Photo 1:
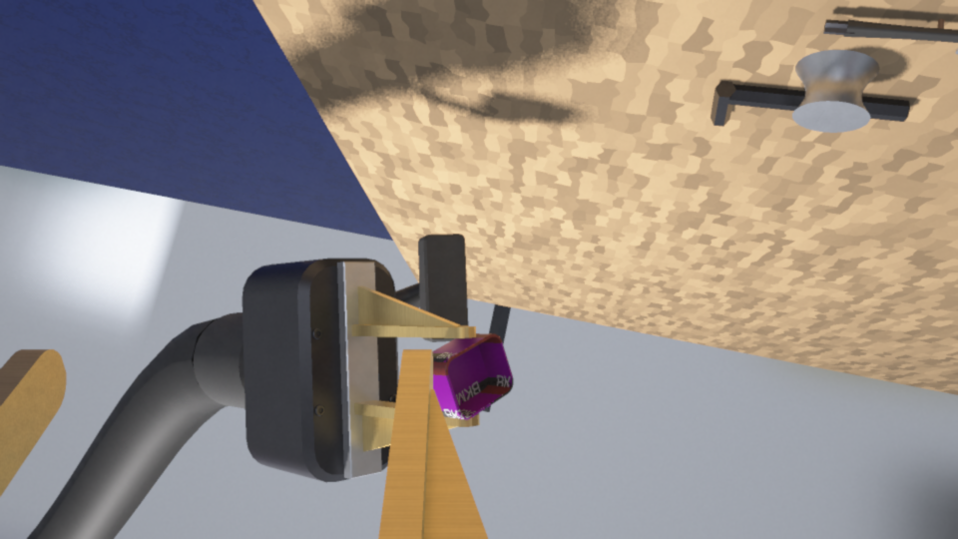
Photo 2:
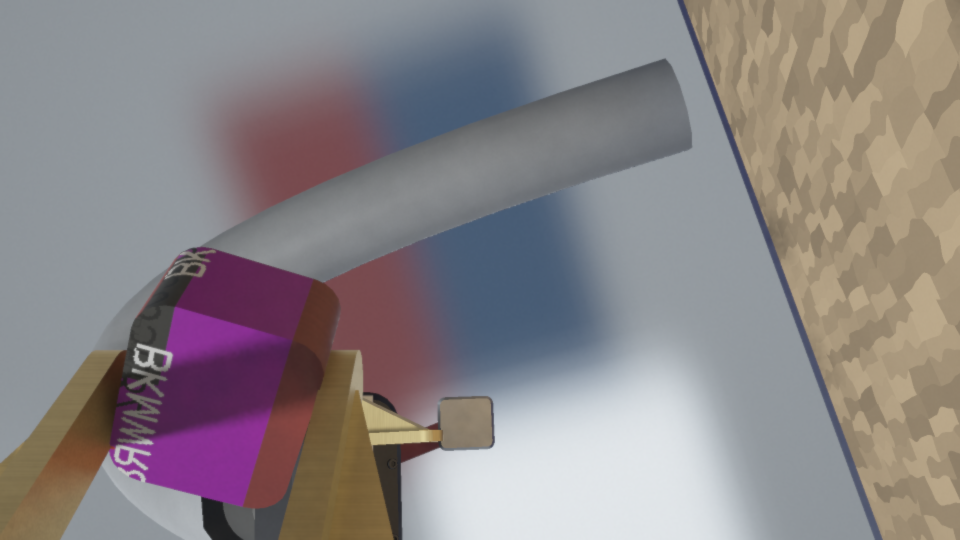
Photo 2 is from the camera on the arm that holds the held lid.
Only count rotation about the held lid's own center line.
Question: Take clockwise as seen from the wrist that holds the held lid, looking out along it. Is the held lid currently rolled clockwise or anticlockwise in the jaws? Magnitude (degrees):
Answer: 19.6 degrees clockwise
